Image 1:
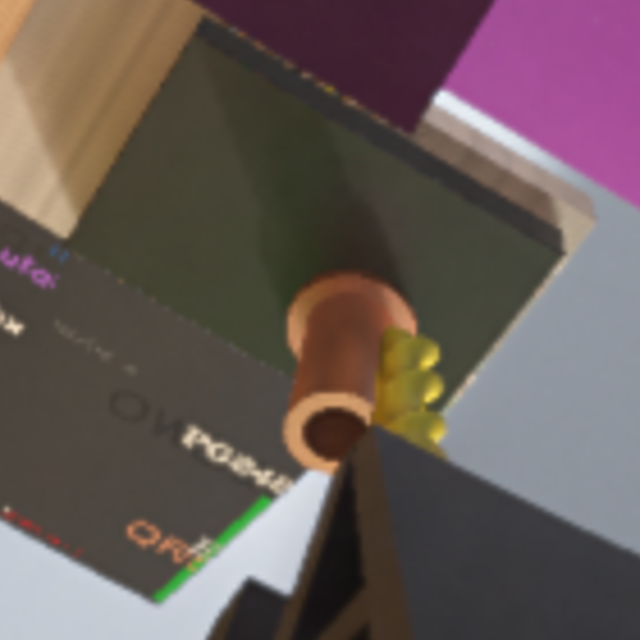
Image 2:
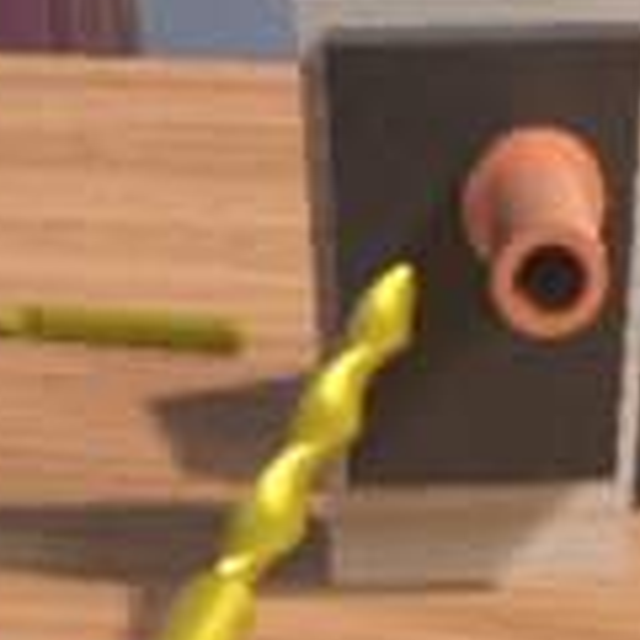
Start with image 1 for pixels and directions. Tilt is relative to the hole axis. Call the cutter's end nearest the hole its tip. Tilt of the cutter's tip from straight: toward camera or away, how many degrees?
Away, 20.9°

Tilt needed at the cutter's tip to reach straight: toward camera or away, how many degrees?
Toward, 20.9°

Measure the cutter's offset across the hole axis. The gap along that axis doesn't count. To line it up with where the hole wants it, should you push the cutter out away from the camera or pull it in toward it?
Push out

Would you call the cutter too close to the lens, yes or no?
Yes

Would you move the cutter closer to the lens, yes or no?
No

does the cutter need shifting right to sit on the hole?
no

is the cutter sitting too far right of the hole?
yes
